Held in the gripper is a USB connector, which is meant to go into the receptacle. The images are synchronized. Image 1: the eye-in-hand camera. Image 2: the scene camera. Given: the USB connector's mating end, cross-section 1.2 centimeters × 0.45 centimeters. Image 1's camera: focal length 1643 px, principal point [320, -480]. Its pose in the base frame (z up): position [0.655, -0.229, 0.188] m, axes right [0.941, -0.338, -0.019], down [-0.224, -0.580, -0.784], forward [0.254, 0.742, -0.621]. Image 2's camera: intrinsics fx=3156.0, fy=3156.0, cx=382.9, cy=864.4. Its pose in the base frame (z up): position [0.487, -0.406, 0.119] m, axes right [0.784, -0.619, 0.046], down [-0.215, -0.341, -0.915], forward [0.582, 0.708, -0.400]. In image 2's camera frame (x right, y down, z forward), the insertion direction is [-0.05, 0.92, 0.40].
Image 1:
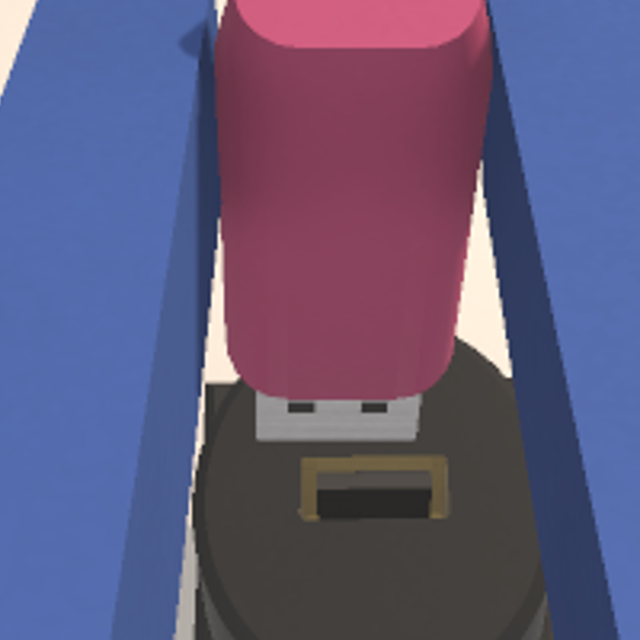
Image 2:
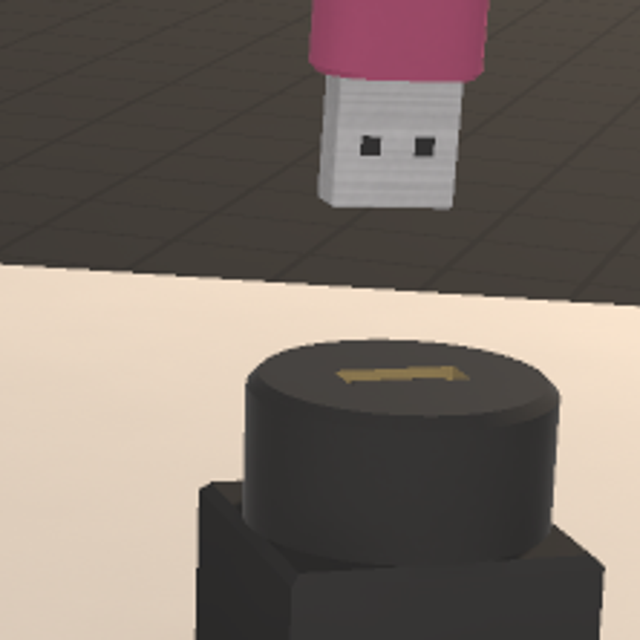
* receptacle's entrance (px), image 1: [374, 487]
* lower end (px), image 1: [335, 409]
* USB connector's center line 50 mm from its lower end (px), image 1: [356, 15]
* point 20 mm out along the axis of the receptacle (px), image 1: [374, 376]
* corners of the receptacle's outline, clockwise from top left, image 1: [300, 457], [446, 455], [450, 517], [299, 520]
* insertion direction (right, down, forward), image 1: [0.02, 0.78, 0.62]
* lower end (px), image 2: [384, 203]
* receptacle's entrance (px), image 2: [402, 375]
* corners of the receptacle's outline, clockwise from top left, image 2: [334, 371], [453, 366], [470, 379], [349, 384]
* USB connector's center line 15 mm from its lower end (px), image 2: [398, 39]
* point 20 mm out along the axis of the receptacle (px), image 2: [412, 166]
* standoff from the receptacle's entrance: 16.9 mm
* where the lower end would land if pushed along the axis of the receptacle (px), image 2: [376, 379]
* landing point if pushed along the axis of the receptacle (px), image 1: [338, 501]

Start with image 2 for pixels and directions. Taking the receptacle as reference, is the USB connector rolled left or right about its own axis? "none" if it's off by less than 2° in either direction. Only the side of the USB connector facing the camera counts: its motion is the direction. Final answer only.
none

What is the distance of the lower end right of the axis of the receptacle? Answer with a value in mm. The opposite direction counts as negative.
-2.4

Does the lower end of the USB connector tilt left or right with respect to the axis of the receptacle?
left

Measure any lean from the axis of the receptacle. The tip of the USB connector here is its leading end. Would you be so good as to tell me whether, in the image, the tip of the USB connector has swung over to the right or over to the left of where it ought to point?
It has swung 2° over to the left.

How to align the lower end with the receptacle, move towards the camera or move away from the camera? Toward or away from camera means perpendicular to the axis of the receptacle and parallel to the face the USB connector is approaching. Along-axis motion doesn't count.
away

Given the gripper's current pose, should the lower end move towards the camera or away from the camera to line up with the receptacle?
away

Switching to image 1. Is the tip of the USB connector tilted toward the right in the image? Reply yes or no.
no

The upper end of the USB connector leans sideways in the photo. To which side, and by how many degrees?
Right, 2°
